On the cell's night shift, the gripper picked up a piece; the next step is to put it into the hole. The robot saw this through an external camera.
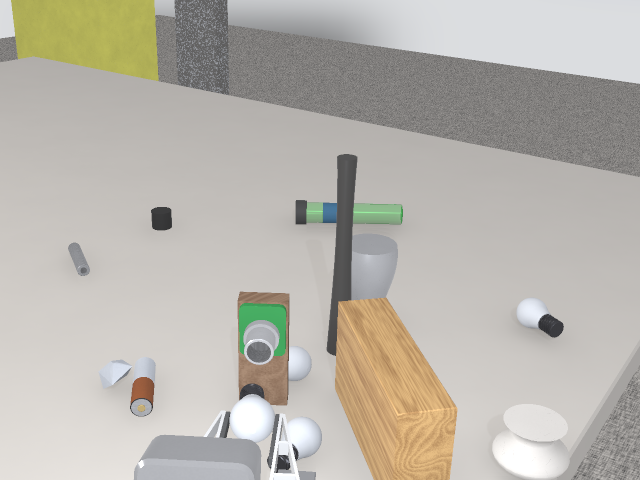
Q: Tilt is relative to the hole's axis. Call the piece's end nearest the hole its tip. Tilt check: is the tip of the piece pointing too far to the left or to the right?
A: left
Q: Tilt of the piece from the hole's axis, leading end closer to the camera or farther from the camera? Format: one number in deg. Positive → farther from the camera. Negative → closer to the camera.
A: 8
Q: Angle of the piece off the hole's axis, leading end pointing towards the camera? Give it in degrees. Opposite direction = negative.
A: -8
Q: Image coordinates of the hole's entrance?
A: [258, 352]
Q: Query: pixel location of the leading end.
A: [251, 394]
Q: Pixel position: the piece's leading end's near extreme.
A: [253, 383]
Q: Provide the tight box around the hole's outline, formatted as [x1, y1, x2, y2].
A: [246, 341, 270, 362]
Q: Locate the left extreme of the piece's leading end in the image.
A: [240, 392]
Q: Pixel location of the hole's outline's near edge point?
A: [260, 341]
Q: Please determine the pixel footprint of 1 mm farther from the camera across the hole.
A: 1.4
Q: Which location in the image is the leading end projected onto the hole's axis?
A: [251, 391]
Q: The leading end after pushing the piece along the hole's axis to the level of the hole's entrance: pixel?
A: [258, 354]
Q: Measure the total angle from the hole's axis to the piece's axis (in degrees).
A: 10
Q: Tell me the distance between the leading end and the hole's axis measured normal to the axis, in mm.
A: 1.6
